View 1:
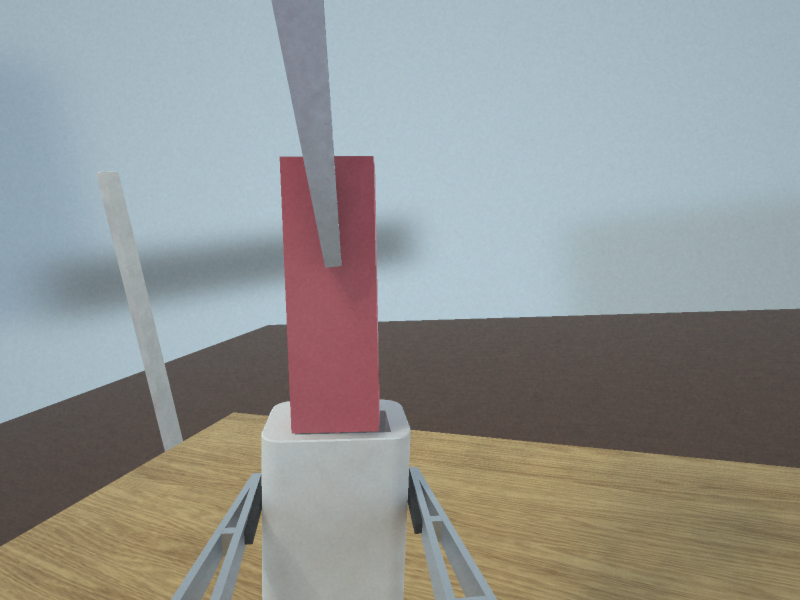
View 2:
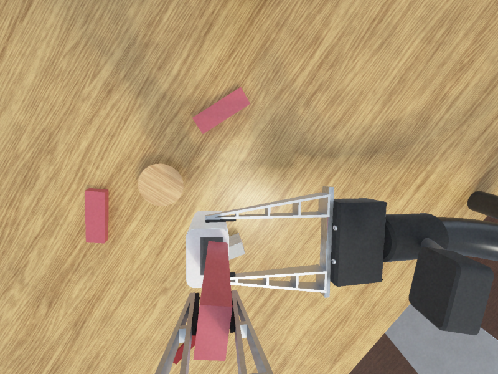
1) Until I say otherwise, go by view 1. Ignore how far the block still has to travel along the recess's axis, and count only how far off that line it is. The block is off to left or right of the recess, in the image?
Left
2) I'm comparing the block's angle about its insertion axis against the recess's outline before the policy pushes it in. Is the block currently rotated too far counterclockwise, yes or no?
No.
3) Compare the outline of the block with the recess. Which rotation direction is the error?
Clockwise
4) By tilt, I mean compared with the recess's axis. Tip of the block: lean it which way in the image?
Left
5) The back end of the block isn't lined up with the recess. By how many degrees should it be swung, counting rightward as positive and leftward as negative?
+2.8°
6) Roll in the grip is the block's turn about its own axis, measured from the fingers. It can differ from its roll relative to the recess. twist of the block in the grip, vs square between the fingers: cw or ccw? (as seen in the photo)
cw
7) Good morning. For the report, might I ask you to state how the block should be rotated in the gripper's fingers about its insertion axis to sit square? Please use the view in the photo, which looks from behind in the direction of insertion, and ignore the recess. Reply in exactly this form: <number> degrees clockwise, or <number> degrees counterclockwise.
6.2 degrees counterclockwise
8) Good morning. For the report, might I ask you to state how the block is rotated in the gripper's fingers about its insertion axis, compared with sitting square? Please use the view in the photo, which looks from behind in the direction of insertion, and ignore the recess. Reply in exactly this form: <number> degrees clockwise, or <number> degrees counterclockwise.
6.2 degrees clockwise
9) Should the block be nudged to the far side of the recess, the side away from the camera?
Yes
